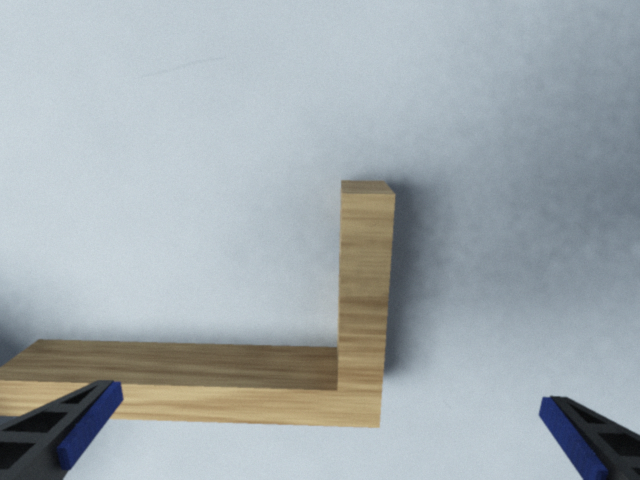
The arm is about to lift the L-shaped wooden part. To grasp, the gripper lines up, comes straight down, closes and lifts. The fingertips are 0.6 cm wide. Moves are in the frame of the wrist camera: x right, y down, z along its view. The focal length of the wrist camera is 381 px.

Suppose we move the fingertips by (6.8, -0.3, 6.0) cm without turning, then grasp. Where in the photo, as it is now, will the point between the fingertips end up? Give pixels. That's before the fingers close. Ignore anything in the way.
(494, 327)

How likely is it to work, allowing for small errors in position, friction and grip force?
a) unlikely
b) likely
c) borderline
a
